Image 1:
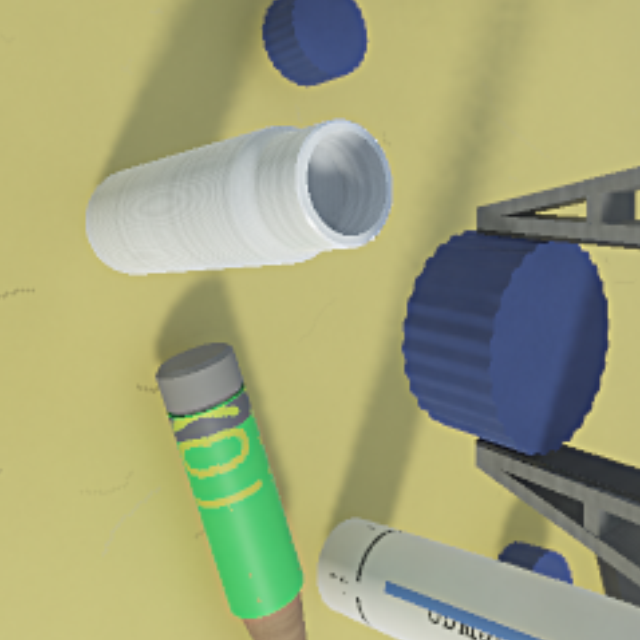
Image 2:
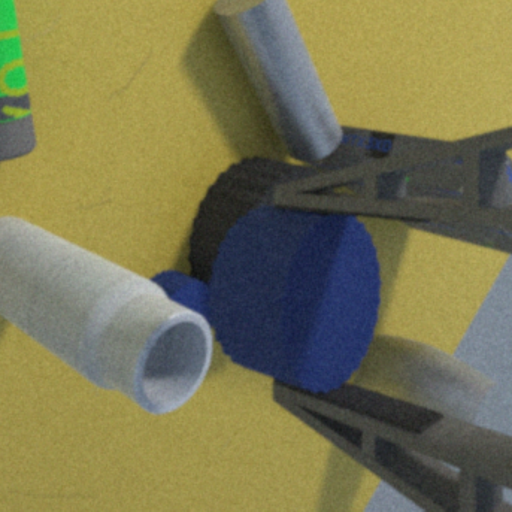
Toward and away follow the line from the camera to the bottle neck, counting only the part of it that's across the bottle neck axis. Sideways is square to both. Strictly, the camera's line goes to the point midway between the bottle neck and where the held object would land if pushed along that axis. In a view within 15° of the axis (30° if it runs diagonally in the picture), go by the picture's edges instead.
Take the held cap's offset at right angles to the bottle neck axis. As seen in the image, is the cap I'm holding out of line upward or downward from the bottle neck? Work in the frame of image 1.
downward

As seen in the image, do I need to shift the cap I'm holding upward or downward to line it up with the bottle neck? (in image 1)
upward

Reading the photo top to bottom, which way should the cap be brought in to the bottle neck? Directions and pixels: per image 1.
Toward the top

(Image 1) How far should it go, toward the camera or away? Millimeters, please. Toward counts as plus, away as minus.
+2 mm

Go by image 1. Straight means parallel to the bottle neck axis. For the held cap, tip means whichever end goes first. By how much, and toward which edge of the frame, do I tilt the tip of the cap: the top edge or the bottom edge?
8° toward the bottom edge

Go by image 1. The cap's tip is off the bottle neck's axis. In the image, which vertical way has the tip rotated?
Up
